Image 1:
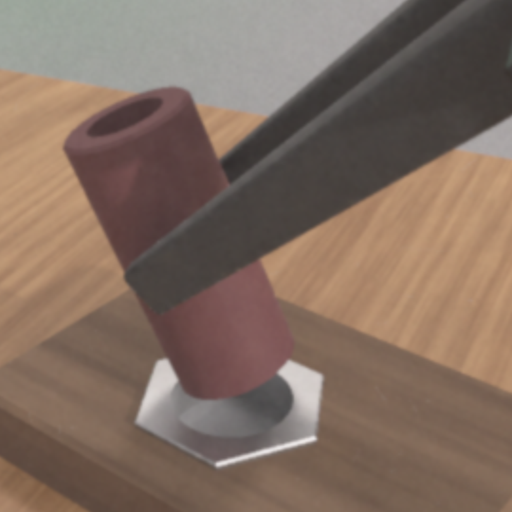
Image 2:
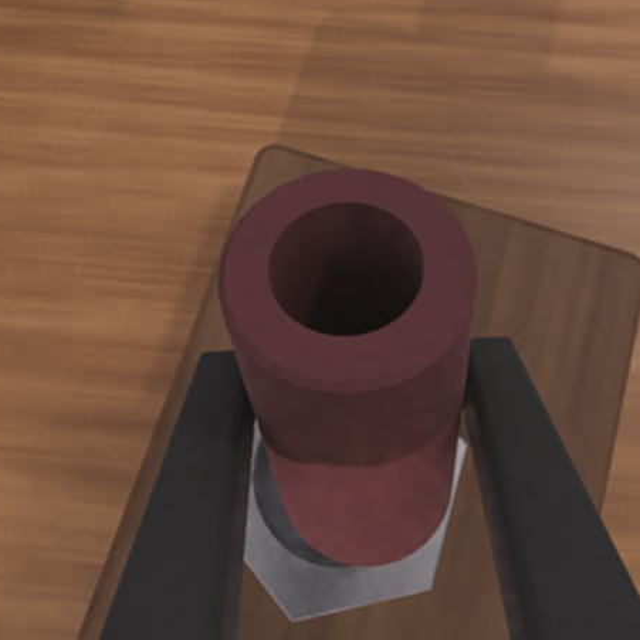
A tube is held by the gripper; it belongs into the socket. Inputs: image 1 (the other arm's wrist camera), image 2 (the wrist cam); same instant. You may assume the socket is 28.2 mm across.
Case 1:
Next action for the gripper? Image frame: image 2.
Swing the tube's rear end 4 degrees right and 21 degrees down in the image, pivoting on its tip. Move the tube 5 mm left and 1 mm down in the image. Then guide it straight in.
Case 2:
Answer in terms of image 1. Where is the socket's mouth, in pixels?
[231, 397]
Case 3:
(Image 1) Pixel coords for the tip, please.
[236, 360]
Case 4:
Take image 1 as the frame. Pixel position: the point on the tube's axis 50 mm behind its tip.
[148, 169]
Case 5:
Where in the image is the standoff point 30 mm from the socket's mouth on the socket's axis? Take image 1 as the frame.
[231, 285]
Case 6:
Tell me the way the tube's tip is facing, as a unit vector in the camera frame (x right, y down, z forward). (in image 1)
[0.36, 0.81, 0.46]
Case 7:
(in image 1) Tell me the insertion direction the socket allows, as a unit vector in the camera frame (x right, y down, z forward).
[-0.01, 0.84, 0.54]
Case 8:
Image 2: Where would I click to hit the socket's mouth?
[336, 474]
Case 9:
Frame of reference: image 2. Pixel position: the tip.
[365, 472]
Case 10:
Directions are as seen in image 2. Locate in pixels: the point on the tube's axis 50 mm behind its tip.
[350, 320]
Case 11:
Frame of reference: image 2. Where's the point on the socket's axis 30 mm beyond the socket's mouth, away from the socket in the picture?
[338, 482]
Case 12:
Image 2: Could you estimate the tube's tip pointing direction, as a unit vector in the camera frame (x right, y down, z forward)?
[0.08, 0.66, 0.75]
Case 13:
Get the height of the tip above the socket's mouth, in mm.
7 mm
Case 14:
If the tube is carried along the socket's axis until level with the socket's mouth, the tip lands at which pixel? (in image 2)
[363, 471]
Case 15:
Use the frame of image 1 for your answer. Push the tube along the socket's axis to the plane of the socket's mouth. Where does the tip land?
[236, 385]
